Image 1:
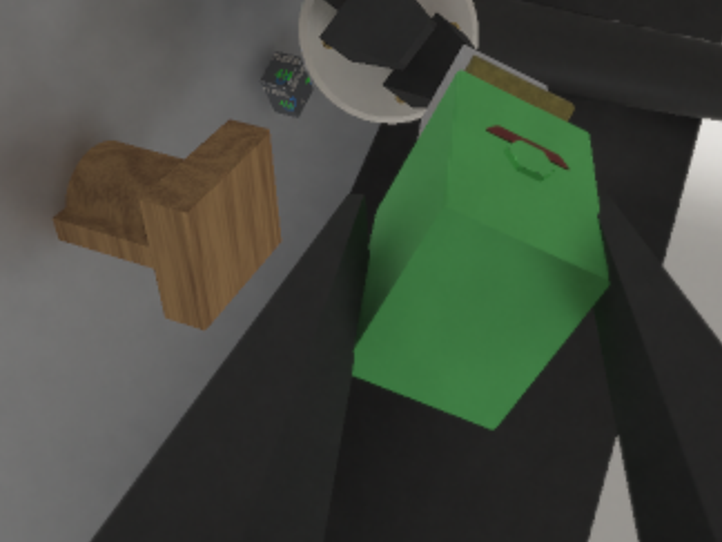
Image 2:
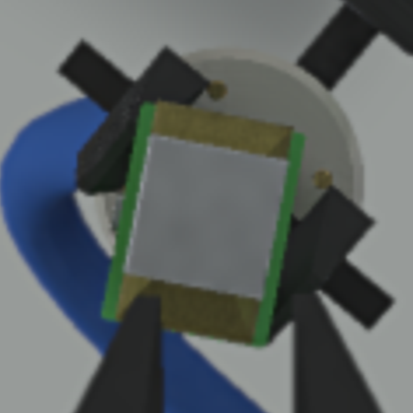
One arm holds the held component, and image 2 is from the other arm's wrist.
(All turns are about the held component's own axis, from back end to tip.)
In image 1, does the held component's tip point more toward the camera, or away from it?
away
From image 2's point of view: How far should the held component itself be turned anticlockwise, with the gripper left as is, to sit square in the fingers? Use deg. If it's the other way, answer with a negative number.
-29
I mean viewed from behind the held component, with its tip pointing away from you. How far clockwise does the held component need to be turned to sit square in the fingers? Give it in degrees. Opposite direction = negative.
-29
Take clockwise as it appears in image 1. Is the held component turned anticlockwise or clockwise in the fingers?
clockwise
